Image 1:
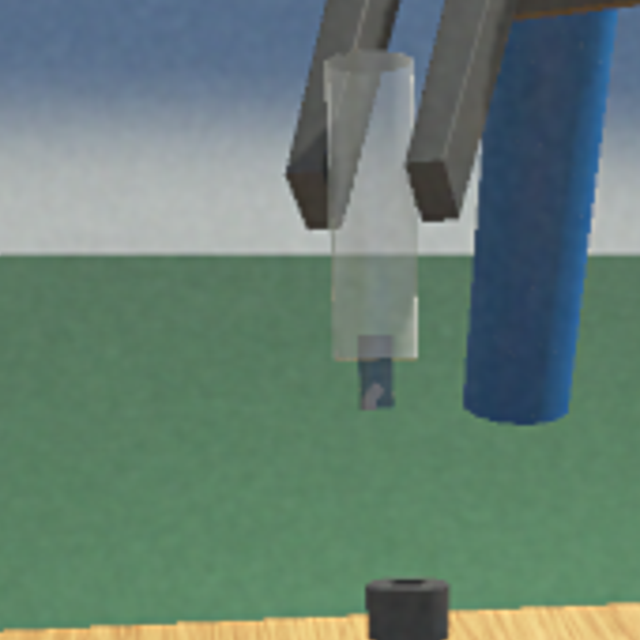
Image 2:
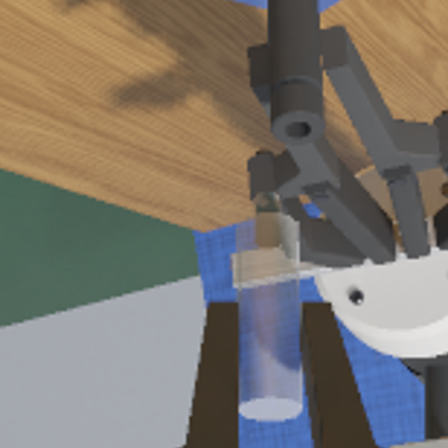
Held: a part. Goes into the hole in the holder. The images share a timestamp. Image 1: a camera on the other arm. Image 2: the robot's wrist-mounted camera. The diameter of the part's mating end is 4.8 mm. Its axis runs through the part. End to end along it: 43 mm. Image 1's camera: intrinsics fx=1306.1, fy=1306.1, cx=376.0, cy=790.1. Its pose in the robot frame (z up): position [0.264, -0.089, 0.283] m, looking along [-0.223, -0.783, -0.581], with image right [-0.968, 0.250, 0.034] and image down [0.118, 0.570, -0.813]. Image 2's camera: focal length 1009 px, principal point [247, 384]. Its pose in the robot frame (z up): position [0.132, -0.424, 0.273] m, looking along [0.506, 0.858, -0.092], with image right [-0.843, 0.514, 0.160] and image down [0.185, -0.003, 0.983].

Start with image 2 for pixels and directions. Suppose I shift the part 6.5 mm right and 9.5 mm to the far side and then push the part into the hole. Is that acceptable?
Yes. It's already straight, so go ahead.
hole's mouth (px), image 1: [407, 582]
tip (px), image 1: [377, 409]
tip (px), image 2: [267, 198]
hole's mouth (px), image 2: [298, 129]
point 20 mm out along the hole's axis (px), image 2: [301, 213]
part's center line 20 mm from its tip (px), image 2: [268, 293]
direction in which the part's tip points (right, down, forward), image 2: [0.00, -0.92, 0.38]
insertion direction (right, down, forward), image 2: [-0.02, -0.92, 0.38]
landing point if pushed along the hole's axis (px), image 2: [264, 101]
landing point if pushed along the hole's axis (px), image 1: [379, 572]
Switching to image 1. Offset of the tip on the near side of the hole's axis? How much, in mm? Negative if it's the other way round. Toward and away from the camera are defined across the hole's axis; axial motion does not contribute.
-10.8
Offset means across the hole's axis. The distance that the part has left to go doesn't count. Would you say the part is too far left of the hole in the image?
Yes
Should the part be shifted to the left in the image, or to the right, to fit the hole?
It should be shifted to the right.
